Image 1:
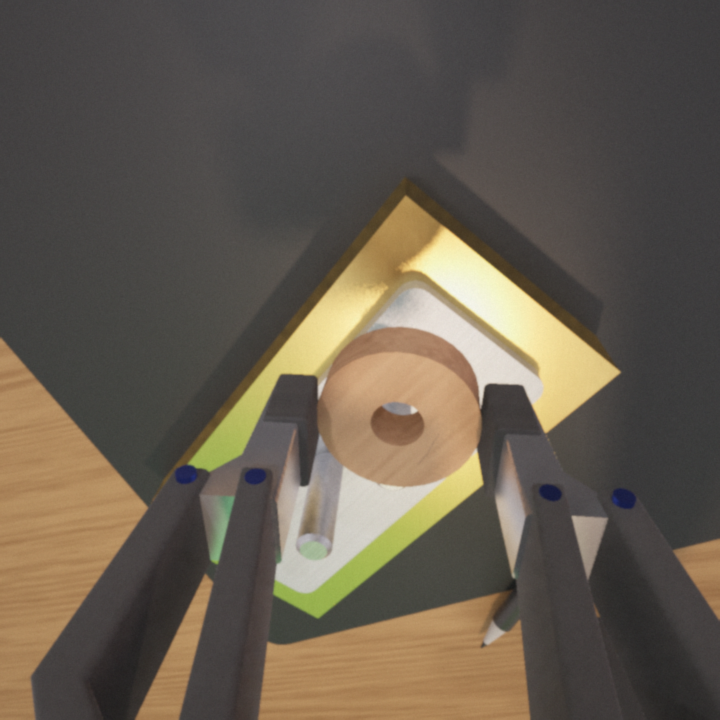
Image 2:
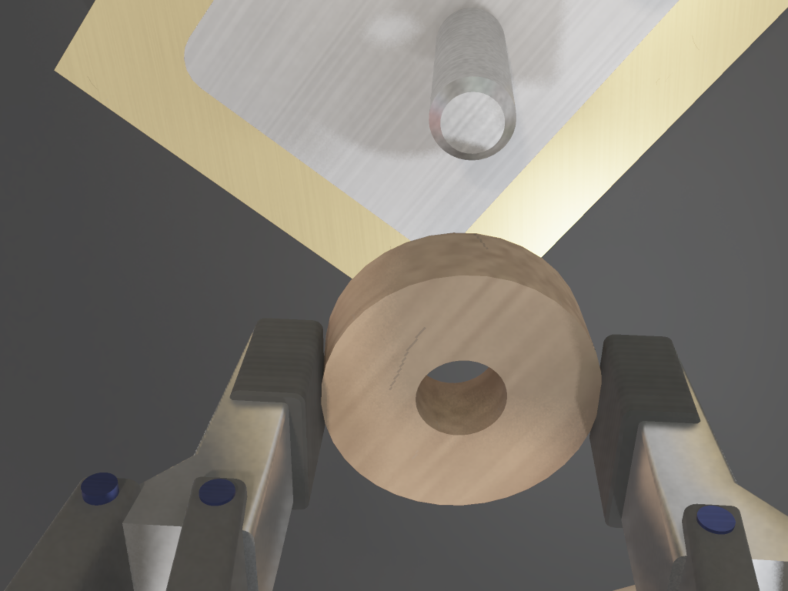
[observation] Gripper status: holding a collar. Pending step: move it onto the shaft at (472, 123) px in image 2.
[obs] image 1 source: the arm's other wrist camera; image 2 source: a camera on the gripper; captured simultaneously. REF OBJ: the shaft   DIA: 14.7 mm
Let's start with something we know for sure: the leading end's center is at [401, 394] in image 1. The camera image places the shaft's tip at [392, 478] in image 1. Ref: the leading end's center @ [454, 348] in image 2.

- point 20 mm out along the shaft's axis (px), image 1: [392, 520]
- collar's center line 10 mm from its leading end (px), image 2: [458, 379]
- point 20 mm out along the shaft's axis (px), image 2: [473, 168]
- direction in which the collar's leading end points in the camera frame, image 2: [-0.02, -0.49, 0.87]
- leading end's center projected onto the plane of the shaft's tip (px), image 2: [454, 328]
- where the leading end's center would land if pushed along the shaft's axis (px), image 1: [401, 382]

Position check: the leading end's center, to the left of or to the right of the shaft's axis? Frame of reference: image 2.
left

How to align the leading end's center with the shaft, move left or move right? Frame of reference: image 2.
right

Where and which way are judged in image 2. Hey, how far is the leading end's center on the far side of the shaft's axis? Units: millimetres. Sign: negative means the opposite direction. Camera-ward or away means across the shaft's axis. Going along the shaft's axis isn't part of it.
40.2

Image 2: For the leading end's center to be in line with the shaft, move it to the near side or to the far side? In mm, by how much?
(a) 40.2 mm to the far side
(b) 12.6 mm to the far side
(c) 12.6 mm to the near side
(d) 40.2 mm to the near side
d

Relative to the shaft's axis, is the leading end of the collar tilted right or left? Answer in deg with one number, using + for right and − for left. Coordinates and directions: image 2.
-5

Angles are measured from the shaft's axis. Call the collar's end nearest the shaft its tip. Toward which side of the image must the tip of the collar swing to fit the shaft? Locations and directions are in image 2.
Right

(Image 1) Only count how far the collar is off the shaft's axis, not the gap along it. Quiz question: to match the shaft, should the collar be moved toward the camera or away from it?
Away from it

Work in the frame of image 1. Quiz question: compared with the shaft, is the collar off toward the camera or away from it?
Toward it
